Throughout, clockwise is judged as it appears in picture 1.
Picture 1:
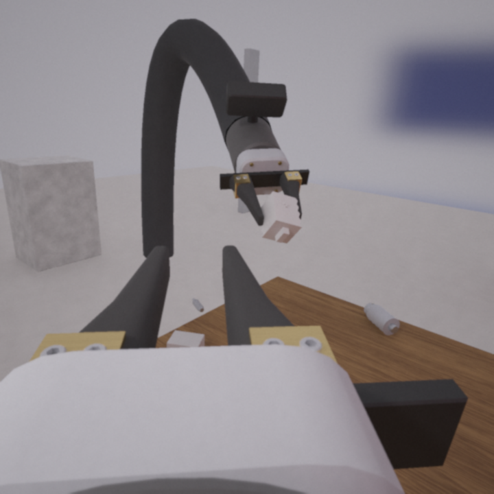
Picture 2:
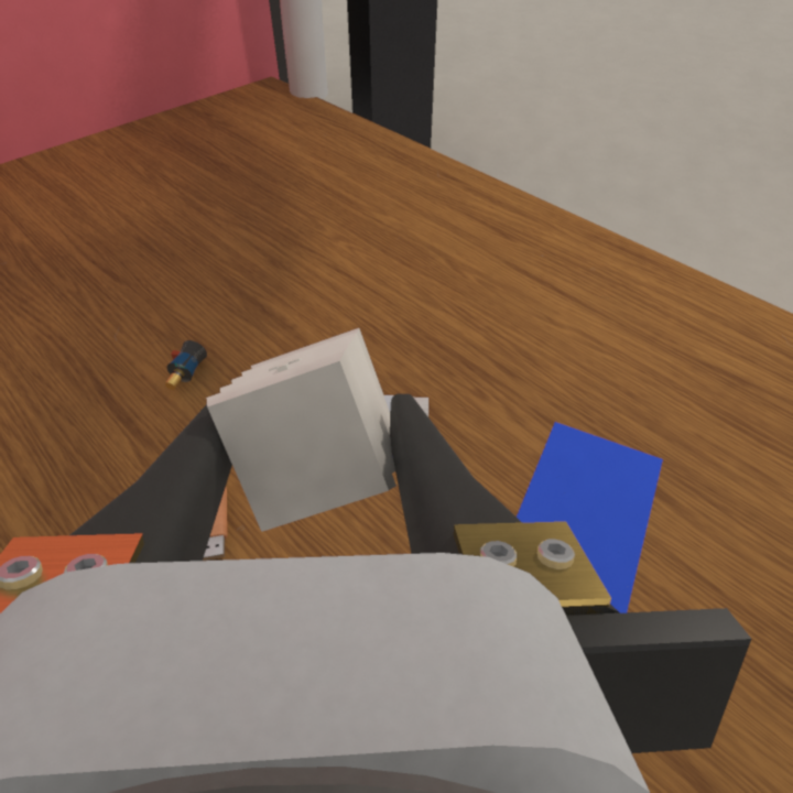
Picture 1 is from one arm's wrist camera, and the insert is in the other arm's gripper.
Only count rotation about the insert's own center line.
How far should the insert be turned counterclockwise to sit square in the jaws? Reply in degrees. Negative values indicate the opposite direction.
20

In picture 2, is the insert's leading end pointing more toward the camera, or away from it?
away
